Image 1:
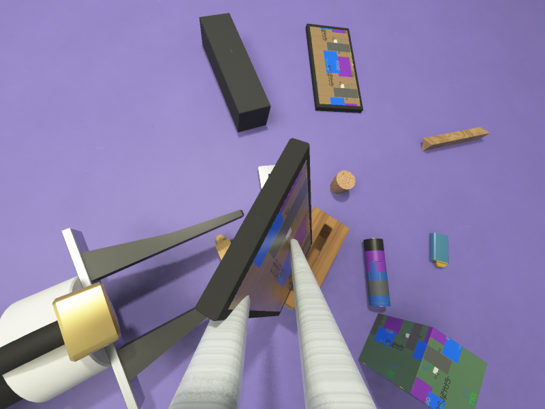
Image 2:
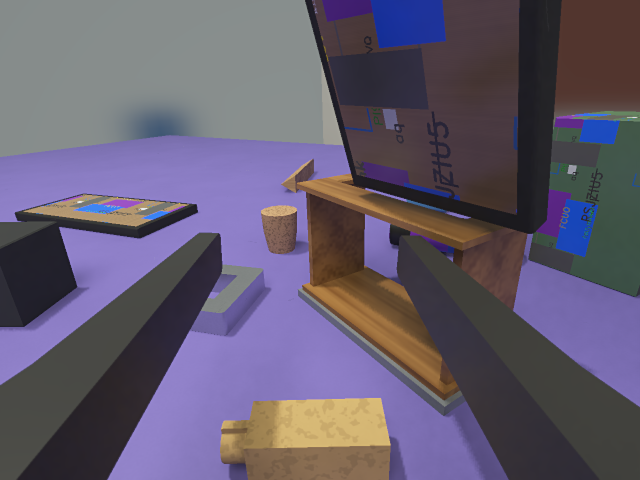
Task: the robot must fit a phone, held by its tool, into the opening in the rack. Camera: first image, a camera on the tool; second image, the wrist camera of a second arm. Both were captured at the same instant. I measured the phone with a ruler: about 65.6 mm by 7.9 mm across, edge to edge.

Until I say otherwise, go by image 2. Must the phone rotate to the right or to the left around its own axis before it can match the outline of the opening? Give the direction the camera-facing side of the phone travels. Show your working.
Across its tip, its midline runs from (360, 179) to (540, 227)
Matched to the opening, that would run from (364, 176) to (535, 232)
So it's rolled about 4° to the right
=> Left
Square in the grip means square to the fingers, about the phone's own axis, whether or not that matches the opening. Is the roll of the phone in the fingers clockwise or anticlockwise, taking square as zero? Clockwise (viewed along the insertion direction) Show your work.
Across its tip, its midline runs from (360, 179) to (540, 227)
Square in the fingers, that would run from (337, 201) to (555, 194)
So it's rolled about 27° clockwise
=> Clockwise
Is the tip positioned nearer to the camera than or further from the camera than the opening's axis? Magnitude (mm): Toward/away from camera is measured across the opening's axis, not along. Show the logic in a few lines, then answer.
Image 2: tip at (431, 198), opening at (398, 194)
Image 1: tip at (292, 275), opening at (312, 257)
Let g be the gap along the axis, d the offset away from image 2's camera, and s the offset to the right in image 2
s ≈ 11.3 mm
In image 2 it looks -1.1 mm out along the axis: 0.97 g + 0.26 d - 0.01 s = -1.1
In image 1 it looks -19.7 mm out along the axis: 0.32 g + 0.95 d - 0.01 s = -19.7
Solving: g = 5.0 mm, d = -22.3 mm
=> 22.3 mm nearer
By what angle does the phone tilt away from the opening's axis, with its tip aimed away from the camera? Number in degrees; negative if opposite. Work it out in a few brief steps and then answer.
If it were straight, the phone would be seen about 75° from end-on
It's seen about 58° from end-on
Its back end leans 75 - 58 = 17° nearer to the camera, so its tip points further from the camera
=> +17
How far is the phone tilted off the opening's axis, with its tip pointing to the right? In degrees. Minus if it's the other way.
+11
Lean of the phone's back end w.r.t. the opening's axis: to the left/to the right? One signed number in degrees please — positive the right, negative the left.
-11
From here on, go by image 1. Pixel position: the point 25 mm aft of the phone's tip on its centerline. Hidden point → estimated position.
(289, 271)
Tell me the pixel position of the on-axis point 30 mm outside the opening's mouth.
(324, 254)
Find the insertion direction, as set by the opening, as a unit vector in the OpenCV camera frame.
[-0.16, 0.27, 0.95]
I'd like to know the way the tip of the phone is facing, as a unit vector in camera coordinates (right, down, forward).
[0.15, 0.39, 0.91]
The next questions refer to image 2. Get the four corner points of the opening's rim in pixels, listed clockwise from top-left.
(337, 180), (353, 177), (483, 212), (465, 218)
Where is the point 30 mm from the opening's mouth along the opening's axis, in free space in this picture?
(402, 110)
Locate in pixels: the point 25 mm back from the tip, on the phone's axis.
(421, 122)
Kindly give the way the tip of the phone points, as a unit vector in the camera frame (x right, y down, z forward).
[0.29, 0.78, 0.56]
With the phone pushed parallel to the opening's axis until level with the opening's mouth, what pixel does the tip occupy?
(430, 213)
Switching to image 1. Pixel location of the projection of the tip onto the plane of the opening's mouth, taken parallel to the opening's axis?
(290, 275)
